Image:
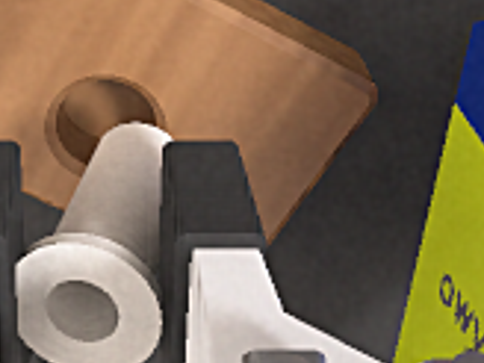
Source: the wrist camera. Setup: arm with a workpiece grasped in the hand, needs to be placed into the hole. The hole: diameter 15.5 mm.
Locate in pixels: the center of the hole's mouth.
(105, 130)
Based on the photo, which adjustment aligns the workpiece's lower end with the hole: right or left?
Left
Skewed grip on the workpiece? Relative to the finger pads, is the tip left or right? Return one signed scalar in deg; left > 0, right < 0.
-14
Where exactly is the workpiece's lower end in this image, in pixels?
(139, 164)
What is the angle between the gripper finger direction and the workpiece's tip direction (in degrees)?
14
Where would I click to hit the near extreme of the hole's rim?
(108, 84)
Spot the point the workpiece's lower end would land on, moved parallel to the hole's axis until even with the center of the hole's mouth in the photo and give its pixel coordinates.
(140, 140)
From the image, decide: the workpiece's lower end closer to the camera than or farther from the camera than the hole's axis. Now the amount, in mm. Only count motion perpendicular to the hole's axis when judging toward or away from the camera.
1.2 mm farther
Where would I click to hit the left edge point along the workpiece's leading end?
(95, 156)
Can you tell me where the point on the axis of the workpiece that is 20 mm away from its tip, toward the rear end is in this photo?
(108, 243)
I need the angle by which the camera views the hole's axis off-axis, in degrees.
29
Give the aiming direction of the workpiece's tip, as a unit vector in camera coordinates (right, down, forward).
[0.24, -0.38, 0.89]
